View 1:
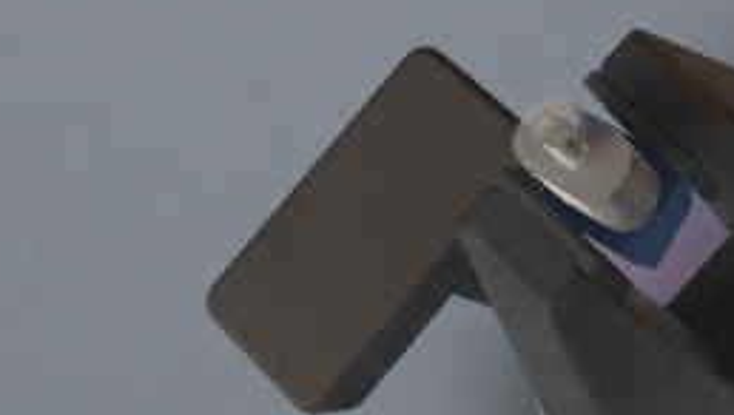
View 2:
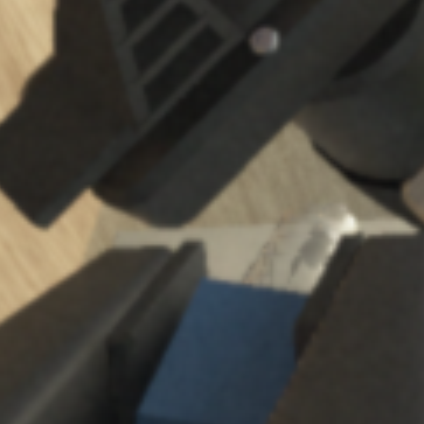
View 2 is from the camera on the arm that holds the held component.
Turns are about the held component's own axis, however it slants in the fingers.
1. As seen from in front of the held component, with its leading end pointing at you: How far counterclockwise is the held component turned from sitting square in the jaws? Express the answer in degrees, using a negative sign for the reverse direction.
13
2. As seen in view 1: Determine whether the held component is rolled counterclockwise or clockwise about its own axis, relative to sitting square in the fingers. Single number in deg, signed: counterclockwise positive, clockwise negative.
13
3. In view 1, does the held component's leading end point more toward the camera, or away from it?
toward
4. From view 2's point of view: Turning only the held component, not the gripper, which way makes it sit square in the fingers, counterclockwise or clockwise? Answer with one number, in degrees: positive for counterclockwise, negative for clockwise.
13
